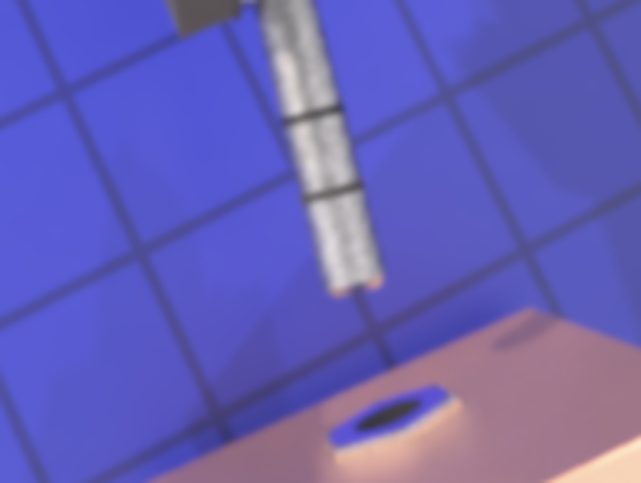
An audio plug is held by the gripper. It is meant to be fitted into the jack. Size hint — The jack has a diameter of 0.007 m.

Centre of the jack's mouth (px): [388, 415]
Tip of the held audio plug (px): [357, 290]
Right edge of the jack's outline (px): [422, 401]
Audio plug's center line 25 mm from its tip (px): [292, 36]
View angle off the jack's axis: 76°
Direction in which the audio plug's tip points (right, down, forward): [0.24, 0.95, -0.18]
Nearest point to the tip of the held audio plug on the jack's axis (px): [340, 298]
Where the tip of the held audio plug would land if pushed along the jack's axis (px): [405, 408]
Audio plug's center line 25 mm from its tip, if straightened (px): [257, 46]
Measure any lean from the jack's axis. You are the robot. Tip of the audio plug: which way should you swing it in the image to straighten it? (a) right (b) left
a
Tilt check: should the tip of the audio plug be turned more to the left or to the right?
right
